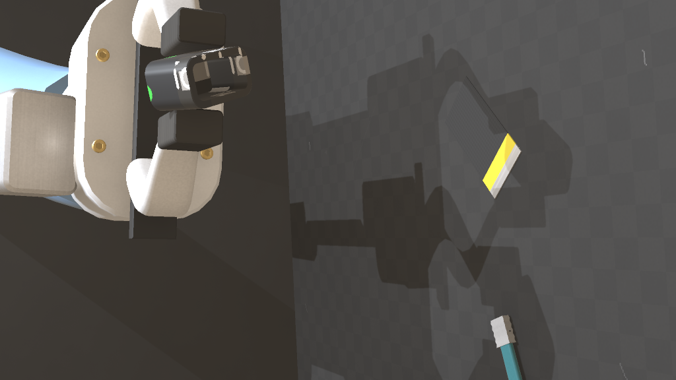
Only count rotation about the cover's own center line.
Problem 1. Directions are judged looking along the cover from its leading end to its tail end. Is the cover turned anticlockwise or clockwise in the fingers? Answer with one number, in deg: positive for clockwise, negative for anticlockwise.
-21
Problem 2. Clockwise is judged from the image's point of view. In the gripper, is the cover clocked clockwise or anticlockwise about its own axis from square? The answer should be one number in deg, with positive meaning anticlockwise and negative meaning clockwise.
21
